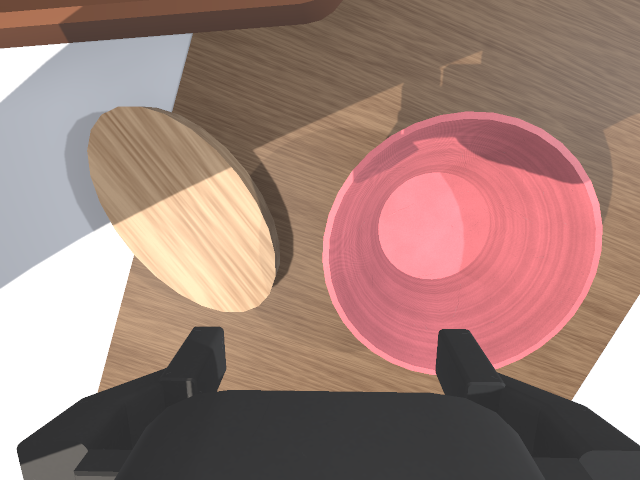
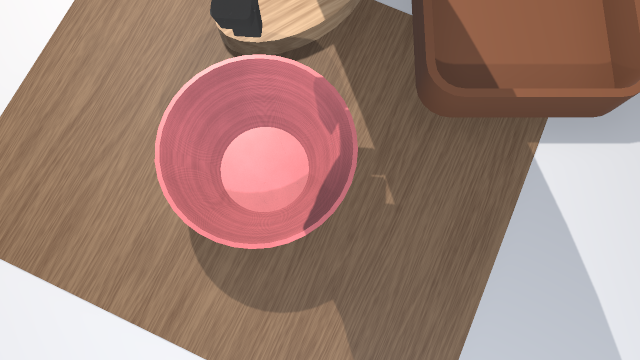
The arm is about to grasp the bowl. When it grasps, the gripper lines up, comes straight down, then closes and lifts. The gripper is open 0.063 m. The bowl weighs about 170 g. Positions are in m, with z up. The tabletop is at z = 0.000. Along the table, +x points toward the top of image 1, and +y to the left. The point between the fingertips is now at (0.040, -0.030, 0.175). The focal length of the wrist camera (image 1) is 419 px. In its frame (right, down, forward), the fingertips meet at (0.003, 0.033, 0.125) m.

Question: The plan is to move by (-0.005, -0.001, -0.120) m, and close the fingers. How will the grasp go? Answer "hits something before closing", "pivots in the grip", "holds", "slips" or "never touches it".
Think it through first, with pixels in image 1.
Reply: Open fingertips: (278, 247) and (387, 248)
Their height above the table: 0.055 m
Way in: clear.
The fingers overlap it by 0.012 m from their tips.
Width at the pads: 0.010 m
Once gripped, the pads press on it about 15° from head-on.
Weight: about 170 g
Center of mass: (442, 237), 0.071 m horizontally from the middle of where it's gripped
That's more twist than the pads can resist.
Answer: pivots in the grip

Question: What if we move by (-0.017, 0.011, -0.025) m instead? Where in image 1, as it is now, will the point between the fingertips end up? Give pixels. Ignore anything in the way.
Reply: (300, 354)

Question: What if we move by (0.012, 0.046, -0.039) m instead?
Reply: (211, 266)
